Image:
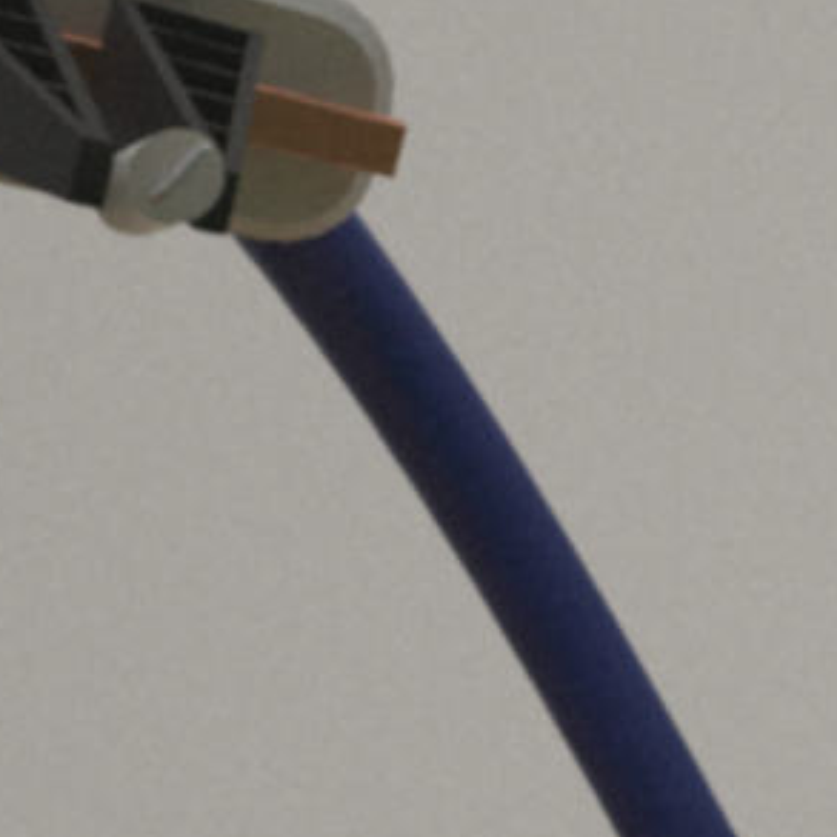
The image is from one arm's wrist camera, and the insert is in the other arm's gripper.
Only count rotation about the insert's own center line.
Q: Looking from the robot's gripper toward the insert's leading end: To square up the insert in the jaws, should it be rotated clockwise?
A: yes
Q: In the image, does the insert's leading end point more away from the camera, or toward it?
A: toward
